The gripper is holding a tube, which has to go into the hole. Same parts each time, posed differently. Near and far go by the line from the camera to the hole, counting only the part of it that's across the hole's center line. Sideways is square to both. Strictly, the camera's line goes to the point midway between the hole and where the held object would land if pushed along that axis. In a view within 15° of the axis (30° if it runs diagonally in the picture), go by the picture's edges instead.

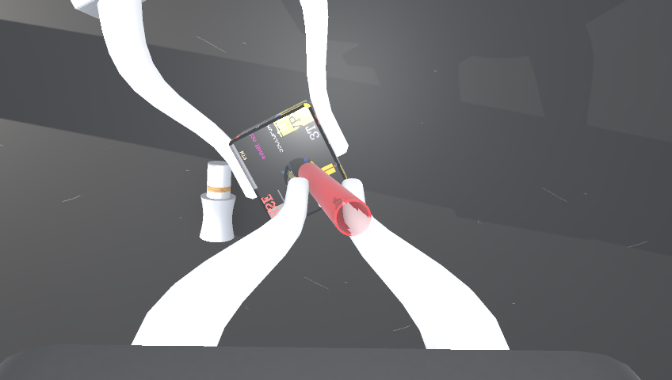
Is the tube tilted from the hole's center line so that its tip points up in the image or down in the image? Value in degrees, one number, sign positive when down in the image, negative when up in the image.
3

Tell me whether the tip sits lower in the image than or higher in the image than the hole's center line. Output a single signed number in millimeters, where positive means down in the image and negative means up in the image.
-2

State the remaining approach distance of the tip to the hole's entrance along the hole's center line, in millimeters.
Unclear from nearly end-on: probably 1 to 21 mm. A side view would help.

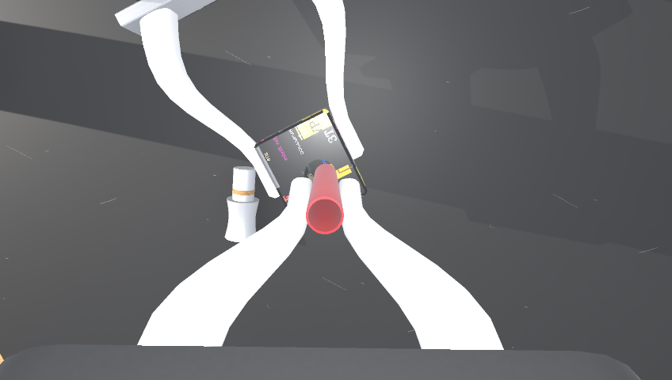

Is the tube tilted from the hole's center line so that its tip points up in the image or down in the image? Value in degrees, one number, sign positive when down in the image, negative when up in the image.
2

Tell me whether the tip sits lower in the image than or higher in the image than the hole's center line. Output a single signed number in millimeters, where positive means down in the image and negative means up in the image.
-4

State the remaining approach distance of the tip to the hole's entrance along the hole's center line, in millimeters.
Unclear from nearly end-on: probably 16 to 37 mm. A side view would help.

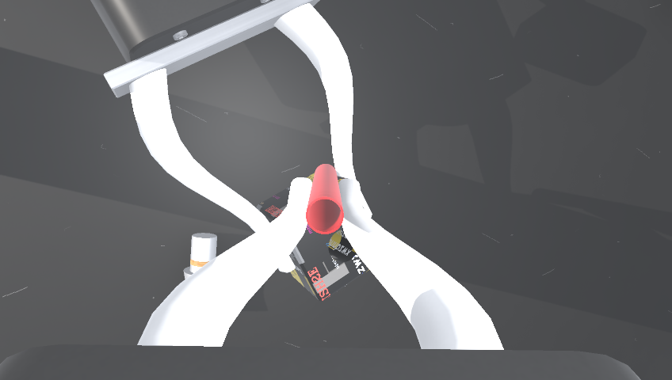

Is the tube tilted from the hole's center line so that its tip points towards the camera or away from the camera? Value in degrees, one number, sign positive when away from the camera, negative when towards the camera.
20

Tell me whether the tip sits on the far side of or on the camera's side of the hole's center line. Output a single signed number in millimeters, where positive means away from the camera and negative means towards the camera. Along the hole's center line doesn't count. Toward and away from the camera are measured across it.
-23
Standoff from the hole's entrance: 8 mm

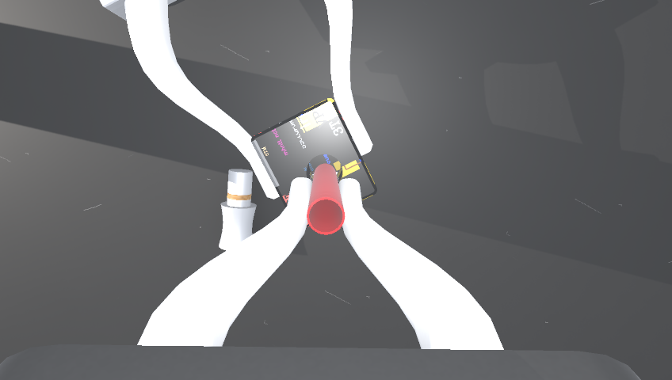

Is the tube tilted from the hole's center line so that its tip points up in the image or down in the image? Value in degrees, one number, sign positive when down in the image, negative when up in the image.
0

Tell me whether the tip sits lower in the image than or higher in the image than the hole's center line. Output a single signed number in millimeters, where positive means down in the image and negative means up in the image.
1

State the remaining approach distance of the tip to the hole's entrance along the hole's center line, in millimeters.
Unclear from nearly end-on: probably 0 to 14 mm. A side view would help.

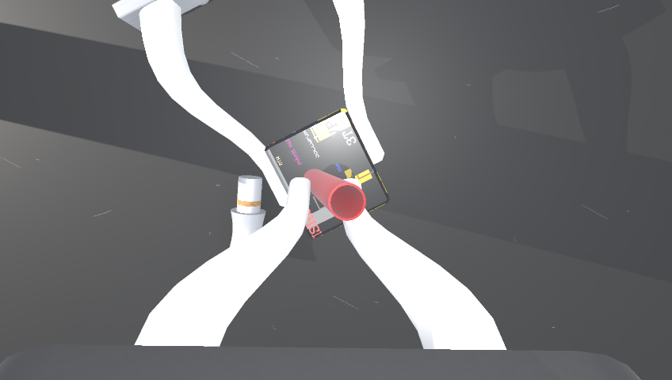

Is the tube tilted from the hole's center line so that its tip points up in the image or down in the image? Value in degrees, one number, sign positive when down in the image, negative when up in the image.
4

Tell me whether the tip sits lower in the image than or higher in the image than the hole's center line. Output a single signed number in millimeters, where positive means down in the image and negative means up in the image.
-1

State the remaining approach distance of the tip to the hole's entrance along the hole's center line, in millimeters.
Unclear from nearly end-on: probably 0 to 16 mm. A side view would help.
